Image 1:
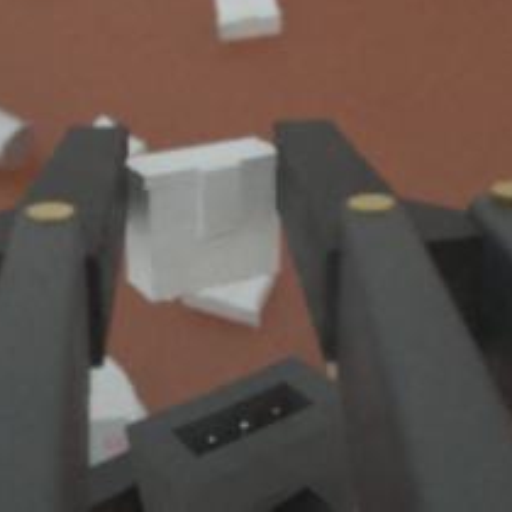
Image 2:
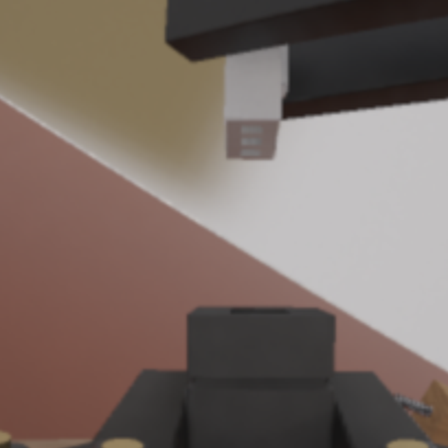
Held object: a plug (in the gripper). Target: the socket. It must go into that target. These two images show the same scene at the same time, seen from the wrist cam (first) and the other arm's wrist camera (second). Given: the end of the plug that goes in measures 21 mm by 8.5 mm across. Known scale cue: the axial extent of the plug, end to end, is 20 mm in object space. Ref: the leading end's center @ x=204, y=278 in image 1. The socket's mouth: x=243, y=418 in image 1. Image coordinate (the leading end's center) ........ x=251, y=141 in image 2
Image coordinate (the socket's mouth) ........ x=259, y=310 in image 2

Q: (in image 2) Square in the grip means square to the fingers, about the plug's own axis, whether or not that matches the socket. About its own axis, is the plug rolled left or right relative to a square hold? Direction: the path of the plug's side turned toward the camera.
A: Right
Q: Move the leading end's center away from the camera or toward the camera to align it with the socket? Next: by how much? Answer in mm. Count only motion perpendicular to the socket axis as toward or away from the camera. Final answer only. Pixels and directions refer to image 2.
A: Away, 1.8 mm
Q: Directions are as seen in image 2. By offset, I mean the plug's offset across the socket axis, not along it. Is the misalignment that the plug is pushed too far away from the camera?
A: No
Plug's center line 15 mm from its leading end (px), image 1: x=203, y=185
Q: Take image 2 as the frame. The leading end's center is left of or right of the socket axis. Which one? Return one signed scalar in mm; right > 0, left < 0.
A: -1.5
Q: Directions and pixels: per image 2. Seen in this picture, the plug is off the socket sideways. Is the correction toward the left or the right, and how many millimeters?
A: Toward the right, 1.5 mm
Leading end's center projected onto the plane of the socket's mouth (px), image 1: x=229, y=418
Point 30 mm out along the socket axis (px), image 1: x=216, y=262
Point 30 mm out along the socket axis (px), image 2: x=260, y=127
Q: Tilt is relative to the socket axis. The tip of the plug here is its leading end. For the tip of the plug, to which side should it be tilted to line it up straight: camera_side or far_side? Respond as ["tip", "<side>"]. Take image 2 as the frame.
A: ["tip", "far_side"]
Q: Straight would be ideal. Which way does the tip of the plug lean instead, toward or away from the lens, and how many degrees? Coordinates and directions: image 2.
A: Toward the lens, 8.6°
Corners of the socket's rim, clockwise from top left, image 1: x=170, y=430, x=284, y=380, x=315, y=403, x=196, y=457
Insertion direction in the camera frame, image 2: [-0.01, 0.99, -0.16]
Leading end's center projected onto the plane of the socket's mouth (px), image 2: x=249, y=311
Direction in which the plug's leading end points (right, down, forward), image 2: [-0.01, 0.95, -0.31]
